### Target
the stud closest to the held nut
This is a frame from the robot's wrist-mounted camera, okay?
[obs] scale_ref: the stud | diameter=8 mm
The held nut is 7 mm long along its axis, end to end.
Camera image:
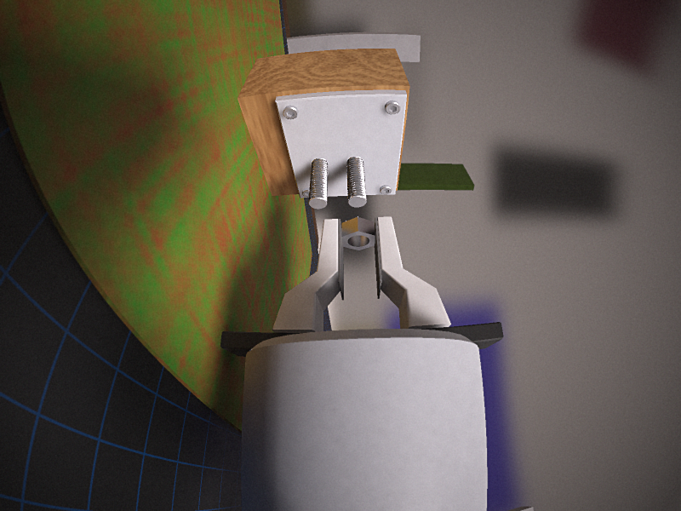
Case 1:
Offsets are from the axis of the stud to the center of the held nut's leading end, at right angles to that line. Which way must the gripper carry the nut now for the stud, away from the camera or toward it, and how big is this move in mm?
Toward the camera, 3 mm.
